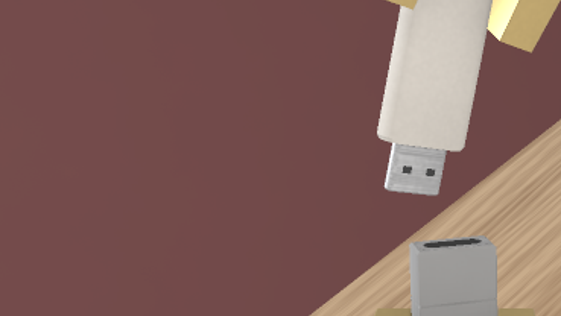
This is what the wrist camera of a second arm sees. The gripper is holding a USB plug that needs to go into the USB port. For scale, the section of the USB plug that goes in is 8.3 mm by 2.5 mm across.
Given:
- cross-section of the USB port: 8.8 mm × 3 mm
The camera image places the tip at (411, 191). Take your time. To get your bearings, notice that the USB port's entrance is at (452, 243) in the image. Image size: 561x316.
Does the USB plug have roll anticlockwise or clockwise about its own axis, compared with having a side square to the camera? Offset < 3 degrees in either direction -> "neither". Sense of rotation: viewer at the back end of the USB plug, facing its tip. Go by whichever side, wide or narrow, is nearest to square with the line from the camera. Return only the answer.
anticlockwise
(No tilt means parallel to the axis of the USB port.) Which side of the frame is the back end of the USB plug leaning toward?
Right
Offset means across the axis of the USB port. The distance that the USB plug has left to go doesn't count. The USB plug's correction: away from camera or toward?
Away from the camera.
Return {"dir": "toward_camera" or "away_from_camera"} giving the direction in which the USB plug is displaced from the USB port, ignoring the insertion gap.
{"dir": "toward_camera"}
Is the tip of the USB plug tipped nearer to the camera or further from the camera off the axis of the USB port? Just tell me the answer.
nearer
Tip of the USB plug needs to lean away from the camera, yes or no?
Yes
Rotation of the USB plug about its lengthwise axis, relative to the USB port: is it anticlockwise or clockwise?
anticlockwise
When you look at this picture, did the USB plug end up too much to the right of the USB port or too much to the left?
left
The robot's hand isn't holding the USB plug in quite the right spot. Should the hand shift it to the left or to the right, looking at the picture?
It should shift it to the right.
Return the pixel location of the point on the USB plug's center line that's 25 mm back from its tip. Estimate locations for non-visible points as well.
(444, 19)
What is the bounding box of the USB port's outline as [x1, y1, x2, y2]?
[423, 238, 481, 248]
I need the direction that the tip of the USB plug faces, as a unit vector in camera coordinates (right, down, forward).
[-0.19, 0.98, 0.08]
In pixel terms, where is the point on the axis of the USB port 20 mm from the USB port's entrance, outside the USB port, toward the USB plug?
(449, 109)
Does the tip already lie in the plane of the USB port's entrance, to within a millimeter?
no
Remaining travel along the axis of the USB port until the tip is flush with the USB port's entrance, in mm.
9 mm
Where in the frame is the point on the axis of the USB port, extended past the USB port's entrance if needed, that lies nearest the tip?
(451, 186)
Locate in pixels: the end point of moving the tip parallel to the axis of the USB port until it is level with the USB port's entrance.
(412, 249)
